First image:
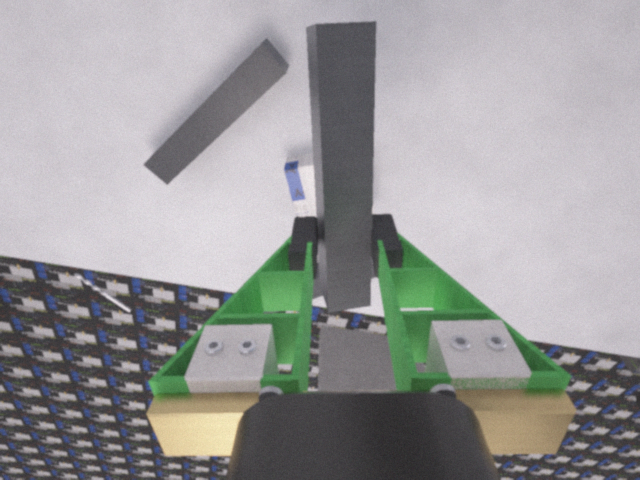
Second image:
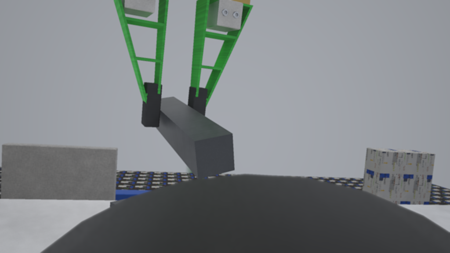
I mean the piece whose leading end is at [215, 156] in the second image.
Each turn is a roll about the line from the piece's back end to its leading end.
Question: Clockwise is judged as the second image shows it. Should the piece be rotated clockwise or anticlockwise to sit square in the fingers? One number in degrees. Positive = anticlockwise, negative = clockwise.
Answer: -12
